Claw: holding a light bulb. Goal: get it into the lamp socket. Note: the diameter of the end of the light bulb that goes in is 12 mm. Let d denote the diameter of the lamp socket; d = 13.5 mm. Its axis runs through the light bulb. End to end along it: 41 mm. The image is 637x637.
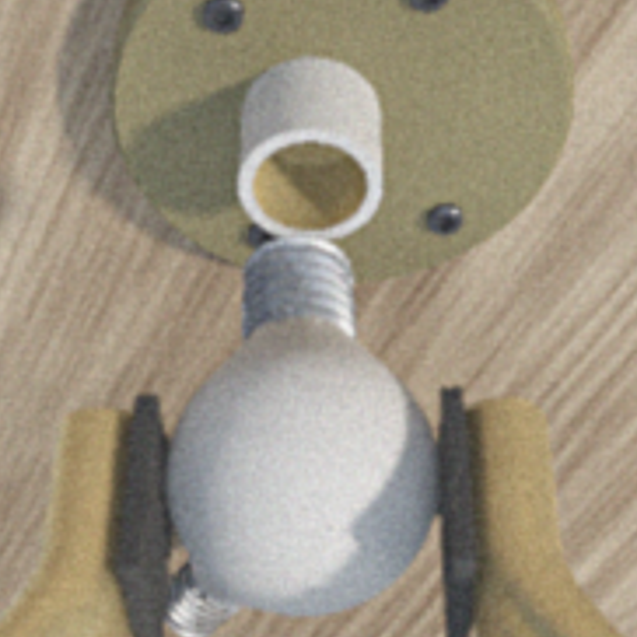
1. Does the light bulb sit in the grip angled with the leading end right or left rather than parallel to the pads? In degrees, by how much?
Left, 2 deg
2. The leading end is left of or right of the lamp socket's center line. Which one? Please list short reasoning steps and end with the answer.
Leading end at (297, 272), lamp socket at (310, 187)
Gap along the axis ≈ 16.8 mm
Pushed straight in, it lands at (298, 169)
Its miss has a component of 12.7 px left
Scale that way ≈ 8.77 px/mm
Offset = 12.7 / 8.77 = 1.4 mm
=> Left
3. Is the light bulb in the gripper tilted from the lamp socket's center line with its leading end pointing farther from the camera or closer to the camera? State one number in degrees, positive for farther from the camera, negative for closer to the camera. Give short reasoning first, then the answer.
If it were straight, the light bulb would be seen about 43° from end-on
It's seen about 46° from end-on
Its tail end leans 46 - 43 = 3° farther from the camera, so its leading end points closer to the camera
=> -3
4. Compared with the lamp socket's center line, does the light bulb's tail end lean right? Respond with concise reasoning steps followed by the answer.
Leading end at (297, 272)
30 mm back along its center line: (304, 499)
If it were straight, that would be at (294, 492)
The difference has a component of 9.6 px right
At about 10.5 px/mm, that's 9.6 / 10.5 = 0.9 mm
Its tail end leans asin(0.9 / 30) = 2° that way, so its leading end points left
=> Yes
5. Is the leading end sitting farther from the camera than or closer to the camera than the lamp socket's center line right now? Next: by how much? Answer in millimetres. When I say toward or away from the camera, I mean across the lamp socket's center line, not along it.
Closer, 2.6 mm
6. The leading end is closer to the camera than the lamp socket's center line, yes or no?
Yes
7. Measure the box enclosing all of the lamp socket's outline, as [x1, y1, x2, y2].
[251, 140, 369, 231]
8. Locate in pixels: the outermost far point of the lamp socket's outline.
(310, 231)
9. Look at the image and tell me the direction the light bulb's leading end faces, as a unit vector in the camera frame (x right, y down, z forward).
[-0.02, -0.81, 0.59]
